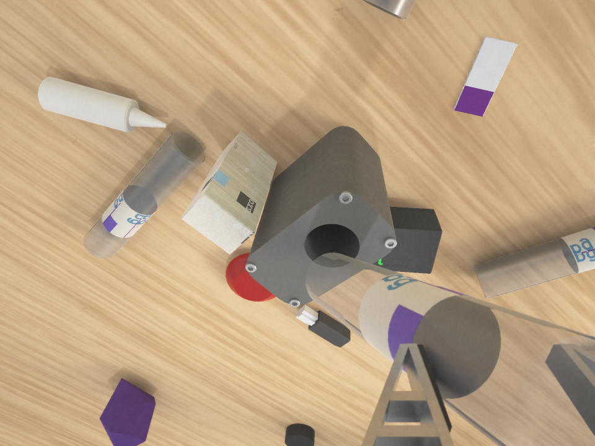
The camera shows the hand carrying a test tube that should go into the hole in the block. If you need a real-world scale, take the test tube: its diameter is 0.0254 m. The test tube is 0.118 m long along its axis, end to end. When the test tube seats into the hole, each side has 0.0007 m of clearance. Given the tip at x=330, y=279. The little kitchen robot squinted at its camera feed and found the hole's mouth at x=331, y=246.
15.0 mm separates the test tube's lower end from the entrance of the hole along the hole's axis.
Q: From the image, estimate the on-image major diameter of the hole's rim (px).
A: 55 px
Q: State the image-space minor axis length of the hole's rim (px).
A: 43 px
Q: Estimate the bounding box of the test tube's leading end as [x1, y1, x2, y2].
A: [307, 255, 353, 303]
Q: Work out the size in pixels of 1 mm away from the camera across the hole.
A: 1.6
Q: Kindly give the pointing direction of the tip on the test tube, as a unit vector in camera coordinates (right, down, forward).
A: [-0.26, -0.04, 0.96]
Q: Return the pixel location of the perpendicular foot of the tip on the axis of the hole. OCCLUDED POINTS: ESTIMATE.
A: x=331, y=266
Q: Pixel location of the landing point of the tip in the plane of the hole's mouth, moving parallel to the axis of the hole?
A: x=331, y=259
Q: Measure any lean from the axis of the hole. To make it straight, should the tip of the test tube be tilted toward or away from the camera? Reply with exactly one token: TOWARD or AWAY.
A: TOWARD
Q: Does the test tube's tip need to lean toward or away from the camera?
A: It needs to lean toward the camera.
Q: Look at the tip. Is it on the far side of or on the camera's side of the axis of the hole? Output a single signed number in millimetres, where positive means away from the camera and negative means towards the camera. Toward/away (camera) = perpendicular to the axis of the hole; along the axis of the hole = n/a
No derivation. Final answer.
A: 7.8
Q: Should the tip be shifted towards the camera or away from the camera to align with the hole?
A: Towards
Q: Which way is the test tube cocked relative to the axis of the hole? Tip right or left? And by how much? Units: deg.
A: Left, 21 degrees
